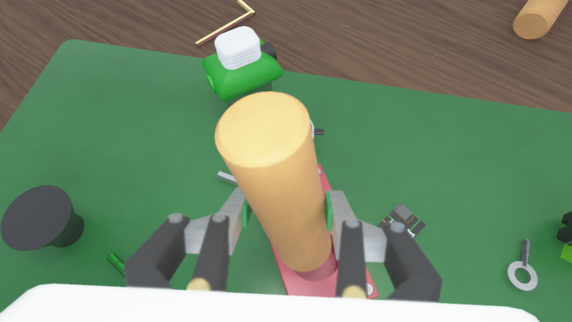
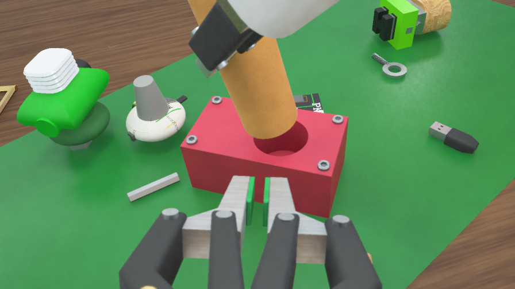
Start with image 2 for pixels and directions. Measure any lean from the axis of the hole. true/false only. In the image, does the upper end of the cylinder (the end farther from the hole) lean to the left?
true
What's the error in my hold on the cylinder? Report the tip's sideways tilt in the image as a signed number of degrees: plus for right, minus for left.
12°
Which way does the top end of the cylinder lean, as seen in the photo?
Left
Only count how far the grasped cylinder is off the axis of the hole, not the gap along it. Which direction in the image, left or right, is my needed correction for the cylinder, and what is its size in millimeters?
Right, 4.7 mm
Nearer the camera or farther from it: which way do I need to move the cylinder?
Farther from it.
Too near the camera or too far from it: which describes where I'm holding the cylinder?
Too near the camera.
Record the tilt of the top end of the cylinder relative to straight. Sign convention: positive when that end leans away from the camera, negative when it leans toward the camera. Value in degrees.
-2°
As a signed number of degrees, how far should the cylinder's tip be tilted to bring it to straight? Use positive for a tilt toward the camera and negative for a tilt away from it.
+2°
